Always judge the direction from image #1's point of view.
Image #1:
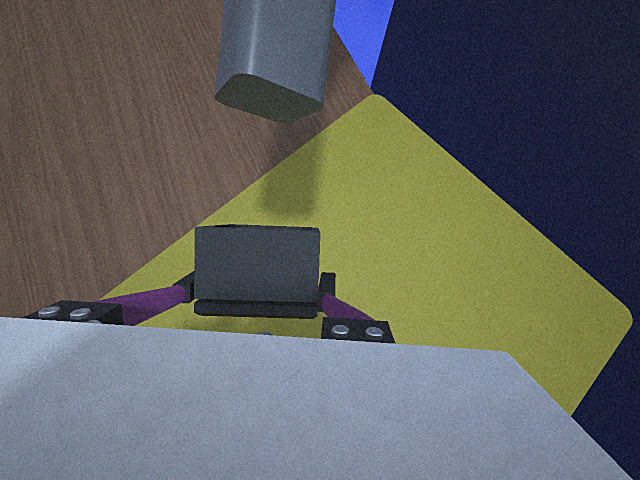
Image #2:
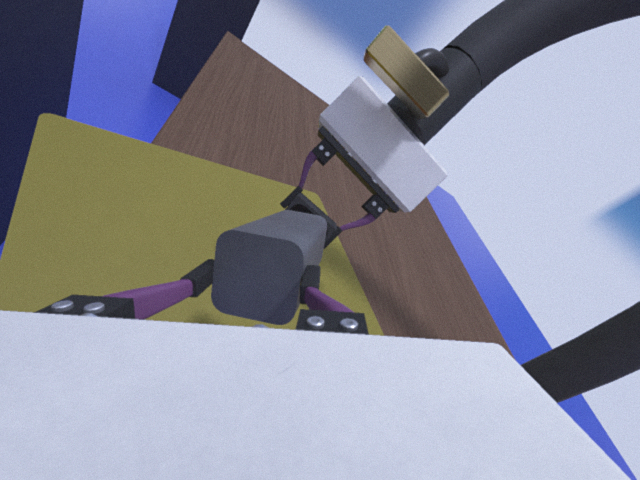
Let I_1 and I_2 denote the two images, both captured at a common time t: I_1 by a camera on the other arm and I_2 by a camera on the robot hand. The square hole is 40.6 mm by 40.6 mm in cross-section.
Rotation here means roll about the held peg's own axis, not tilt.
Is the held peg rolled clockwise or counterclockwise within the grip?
counterclockwise
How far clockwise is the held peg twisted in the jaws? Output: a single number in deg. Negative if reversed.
-7
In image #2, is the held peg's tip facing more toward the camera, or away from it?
away
